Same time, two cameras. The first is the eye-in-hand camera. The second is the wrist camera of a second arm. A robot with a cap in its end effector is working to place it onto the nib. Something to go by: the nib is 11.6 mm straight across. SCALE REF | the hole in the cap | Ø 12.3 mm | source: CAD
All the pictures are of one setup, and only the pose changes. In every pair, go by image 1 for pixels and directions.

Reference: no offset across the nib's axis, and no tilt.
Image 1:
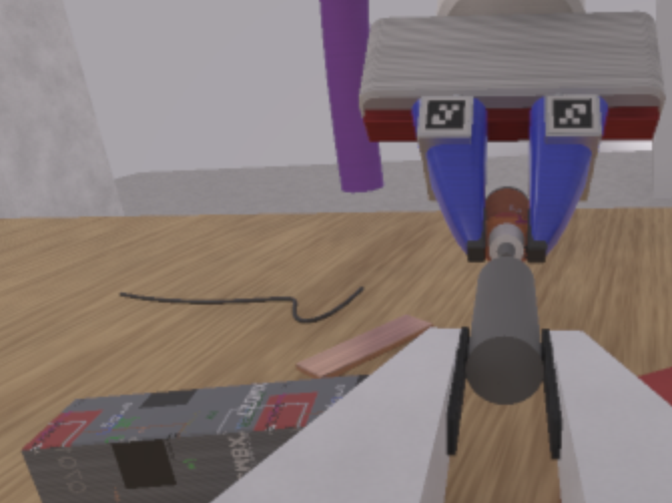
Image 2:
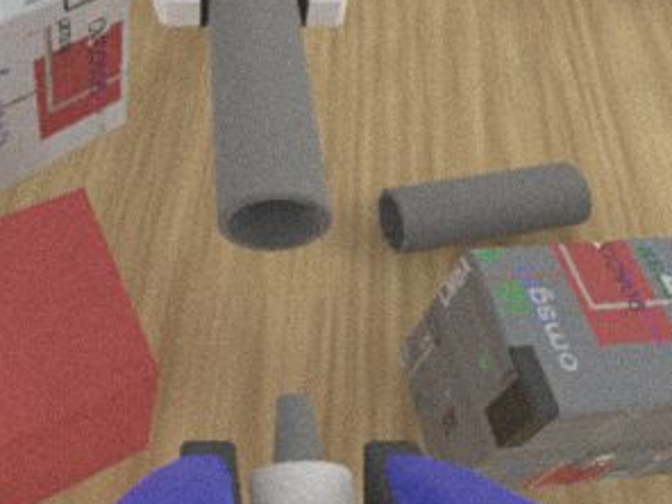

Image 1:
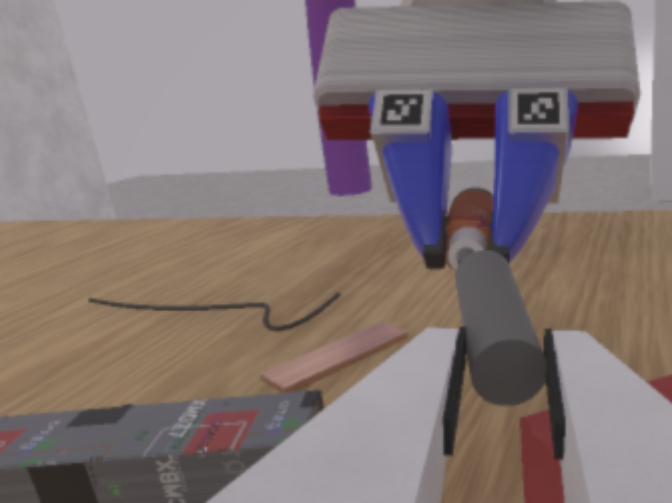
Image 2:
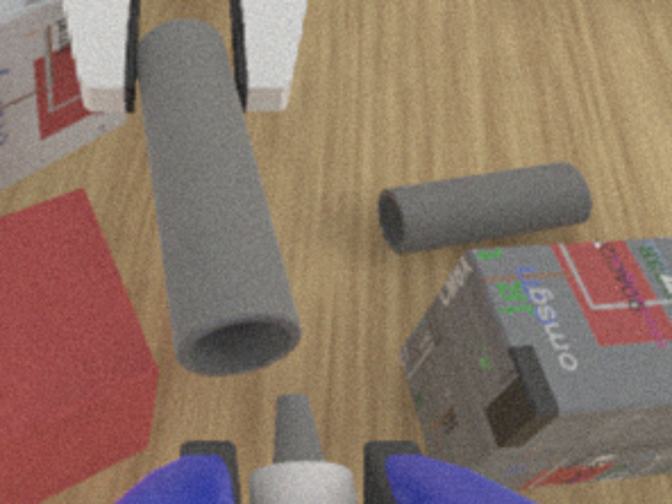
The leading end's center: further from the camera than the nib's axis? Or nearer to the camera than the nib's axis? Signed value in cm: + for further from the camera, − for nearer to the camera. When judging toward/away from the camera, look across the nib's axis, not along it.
+0.03
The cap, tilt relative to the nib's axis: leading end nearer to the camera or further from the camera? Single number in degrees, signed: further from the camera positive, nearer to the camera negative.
-2
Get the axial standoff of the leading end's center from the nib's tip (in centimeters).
0.57 cm

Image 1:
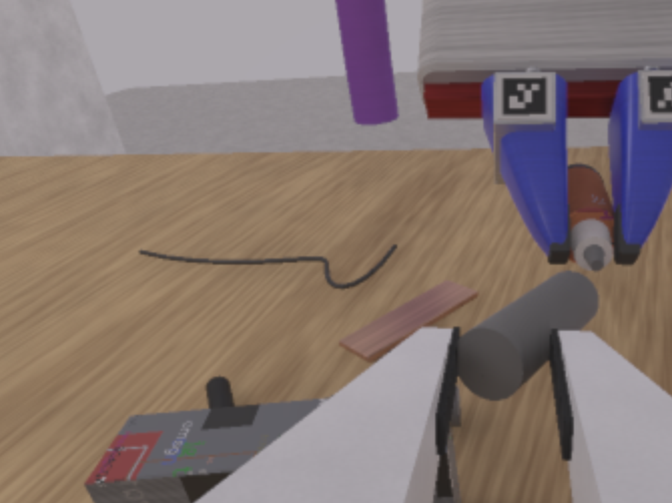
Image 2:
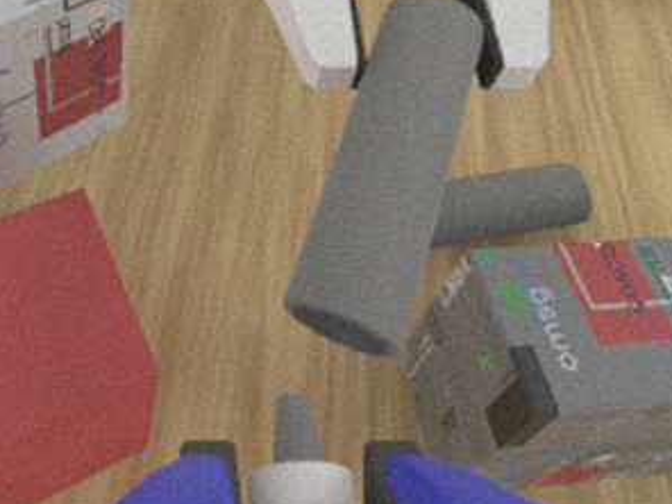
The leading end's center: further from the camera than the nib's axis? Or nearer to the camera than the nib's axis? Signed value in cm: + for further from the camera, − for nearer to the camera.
+0.30
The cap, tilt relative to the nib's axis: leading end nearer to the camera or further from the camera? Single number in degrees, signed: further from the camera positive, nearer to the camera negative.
+19
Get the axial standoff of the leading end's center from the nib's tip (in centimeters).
0.92 cm

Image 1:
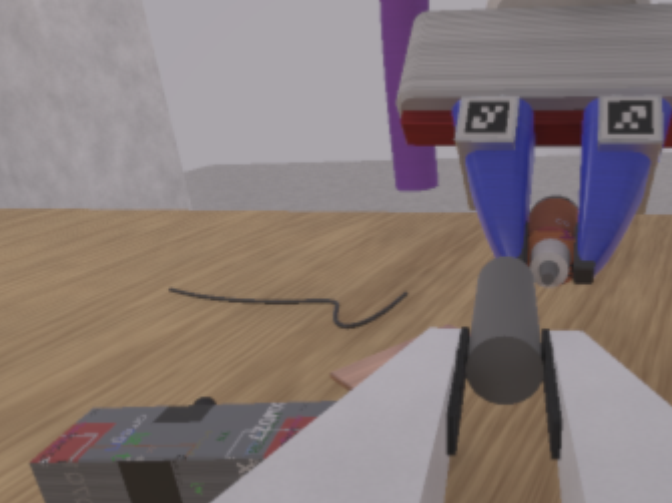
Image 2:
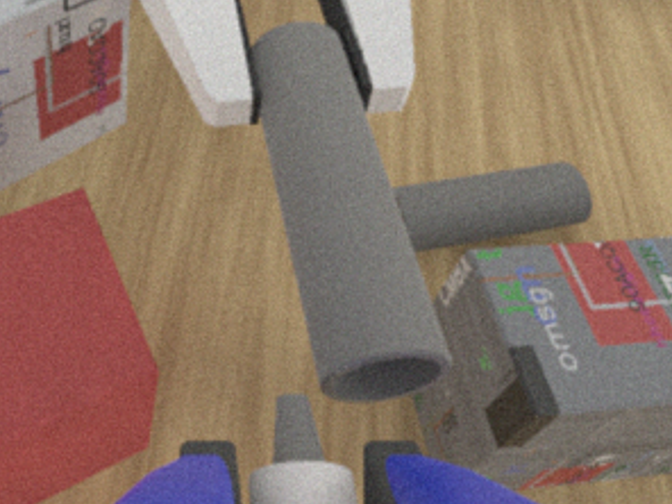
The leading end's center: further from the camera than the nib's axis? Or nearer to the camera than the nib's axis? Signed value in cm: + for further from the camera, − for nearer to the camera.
+0.26
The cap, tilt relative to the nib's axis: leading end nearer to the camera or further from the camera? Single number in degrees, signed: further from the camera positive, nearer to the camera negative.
+1
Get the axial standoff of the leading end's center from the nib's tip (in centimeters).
0.22 cm

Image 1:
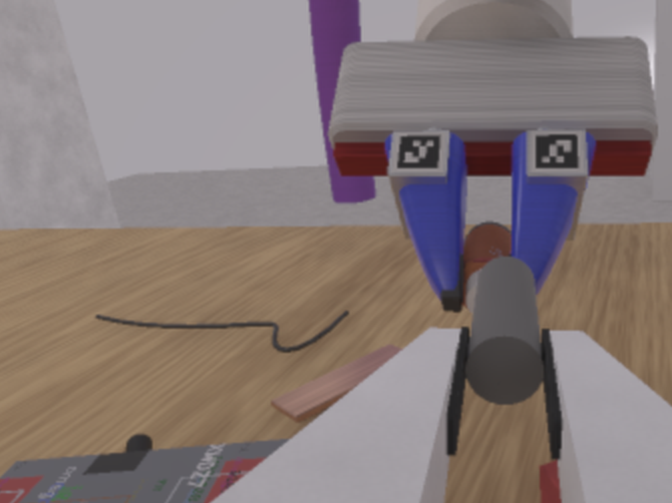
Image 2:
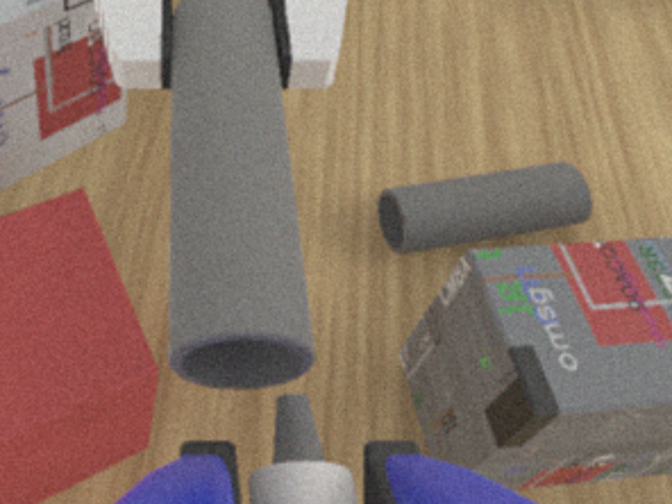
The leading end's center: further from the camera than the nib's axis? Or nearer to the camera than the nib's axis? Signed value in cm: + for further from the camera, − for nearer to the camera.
-0.88
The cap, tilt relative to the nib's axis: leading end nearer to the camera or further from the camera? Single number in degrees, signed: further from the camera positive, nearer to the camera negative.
0
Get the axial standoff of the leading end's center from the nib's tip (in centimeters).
0.05 cm
